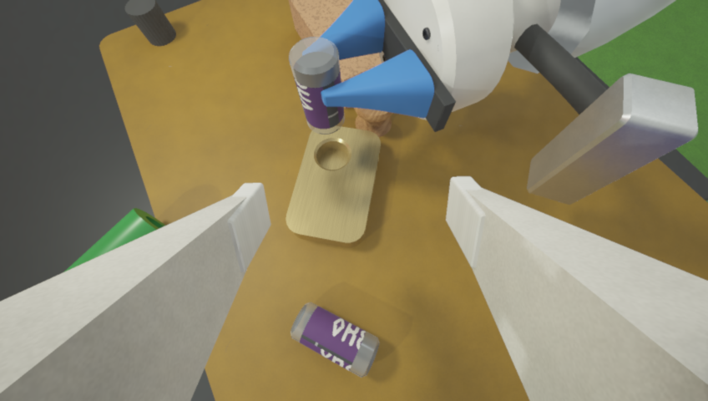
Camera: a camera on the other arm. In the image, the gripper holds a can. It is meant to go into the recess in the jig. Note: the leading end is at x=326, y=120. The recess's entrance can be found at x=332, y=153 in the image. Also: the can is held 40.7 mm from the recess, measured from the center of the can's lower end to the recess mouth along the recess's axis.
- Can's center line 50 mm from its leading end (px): x=313, y=53
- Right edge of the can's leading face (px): x=341, y=118
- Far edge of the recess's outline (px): x=330, y=140
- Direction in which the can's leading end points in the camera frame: [0.03, 0.36, 0.93]
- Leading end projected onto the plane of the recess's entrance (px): x=332, y=154
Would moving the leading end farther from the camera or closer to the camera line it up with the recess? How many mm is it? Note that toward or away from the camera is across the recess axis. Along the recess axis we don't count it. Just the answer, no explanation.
Farther, 0.3 mm
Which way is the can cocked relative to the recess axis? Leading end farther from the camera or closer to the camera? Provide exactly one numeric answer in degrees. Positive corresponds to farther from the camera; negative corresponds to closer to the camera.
0.1
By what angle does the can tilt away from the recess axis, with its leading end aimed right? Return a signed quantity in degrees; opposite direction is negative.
0.4
